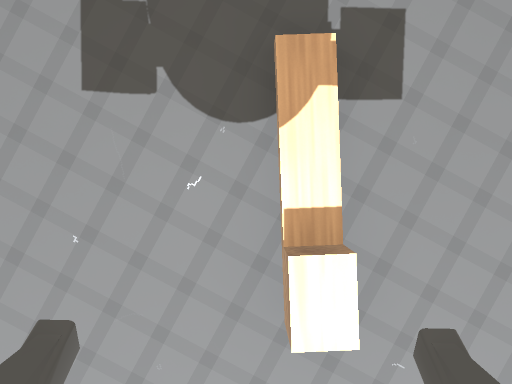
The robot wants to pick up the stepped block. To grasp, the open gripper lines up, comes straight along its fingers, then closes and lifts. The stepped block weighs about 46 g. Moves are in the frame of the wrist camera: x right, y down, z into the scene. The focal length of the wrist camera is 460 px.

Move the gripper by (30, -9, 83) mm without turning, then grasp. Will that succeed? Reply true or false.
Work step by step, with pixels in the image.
Open fingertips: (230, 249) and (418, 254)
Their height above the table: 34 mm
Way in: clear.
The fingers overlap it by 7 mm from their tips.
Width at the pads: 27 mm
Once gripped, the pads press on it head-on.
Weight: about 46 g
Center of mass: (312, 222)
The pads can hold that.
Answer: true
